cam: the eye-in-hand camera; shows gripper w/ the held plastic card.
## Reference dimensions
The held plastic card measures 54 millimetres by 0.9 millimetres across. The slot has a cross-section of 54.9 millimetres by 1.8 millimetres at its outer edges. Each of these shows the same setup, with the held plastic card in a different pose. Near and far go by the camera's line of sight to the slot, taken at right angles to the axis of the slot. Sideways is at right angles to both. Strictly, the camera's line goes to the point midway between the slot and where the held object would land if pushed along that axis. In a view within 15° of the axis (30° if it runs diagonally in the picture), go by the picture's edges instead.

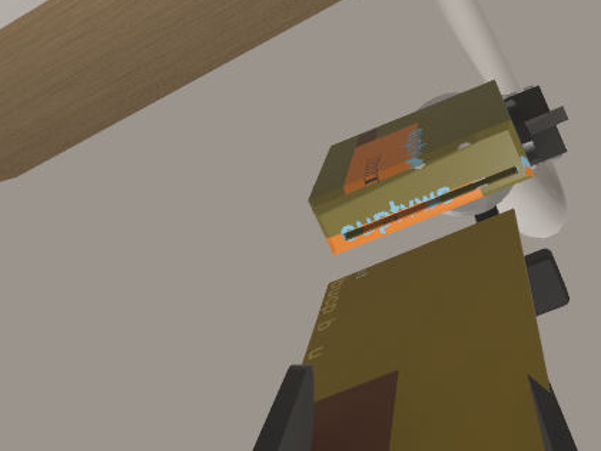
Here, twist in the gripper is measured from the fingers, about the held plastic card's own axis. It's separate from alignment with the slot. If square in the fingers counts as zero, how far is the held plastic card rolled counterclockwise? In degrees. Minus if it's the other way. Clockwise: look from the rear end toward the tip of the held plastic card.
+25
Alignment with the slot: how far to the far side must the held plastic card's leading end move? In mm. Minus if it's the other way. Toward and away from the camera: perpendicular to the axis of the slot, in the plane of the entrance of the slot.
-3.3
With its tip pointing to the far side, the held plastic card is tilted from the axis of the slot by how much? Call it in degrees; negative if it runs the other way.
-1

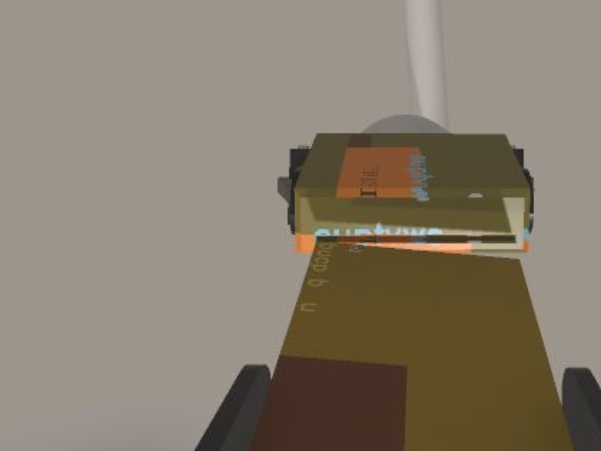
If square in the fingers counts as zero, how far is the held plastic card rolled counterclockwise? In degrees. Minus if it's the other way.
-5
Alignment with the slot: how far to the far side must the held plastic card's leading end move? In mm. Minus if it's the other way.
-0.2
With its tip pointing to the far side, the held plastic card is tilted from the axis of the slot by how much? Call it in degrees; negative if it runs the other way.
0

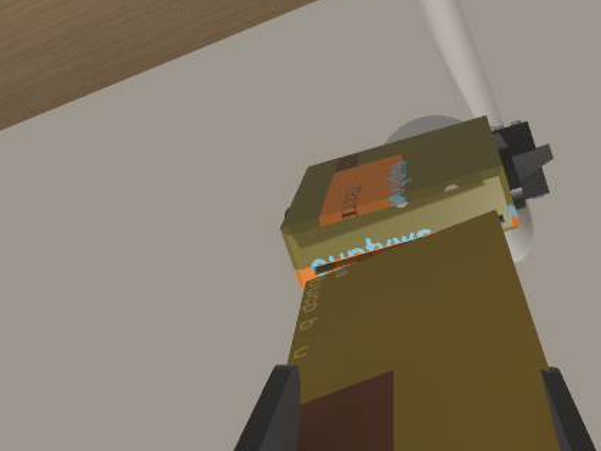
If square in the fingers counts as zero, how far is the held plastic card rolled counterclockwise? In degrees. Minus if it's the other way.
+22
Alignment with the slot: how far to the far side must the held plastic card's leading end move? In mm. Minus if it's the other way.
+3.6
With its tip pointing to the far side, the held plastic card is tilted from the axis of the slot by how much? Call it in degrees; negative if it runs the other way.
-1

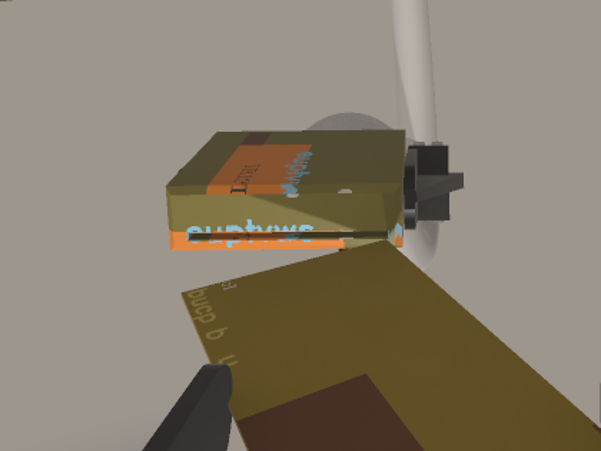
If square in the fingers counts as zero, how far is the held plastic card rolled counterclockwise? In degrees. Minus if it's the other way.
0

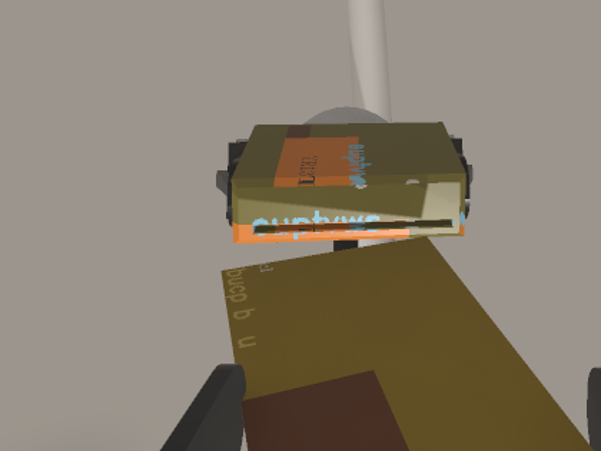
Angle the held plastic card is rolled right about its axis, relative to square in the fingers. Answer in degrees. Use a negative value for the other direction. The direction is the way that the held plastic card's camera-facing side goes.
0
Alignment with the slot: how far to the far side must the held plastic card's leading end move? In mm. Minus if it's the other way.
-1.6
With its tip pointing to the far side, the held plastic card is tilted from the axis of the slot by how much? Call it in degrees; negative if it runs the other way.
0

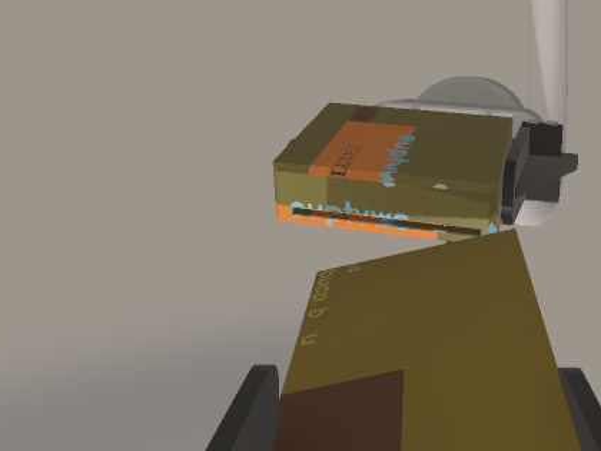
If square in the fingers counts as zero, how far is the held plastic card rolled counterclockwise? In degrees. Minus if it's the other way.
+14
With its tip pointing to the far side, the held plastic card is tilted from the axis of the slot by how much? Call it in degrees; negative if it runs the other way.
+10
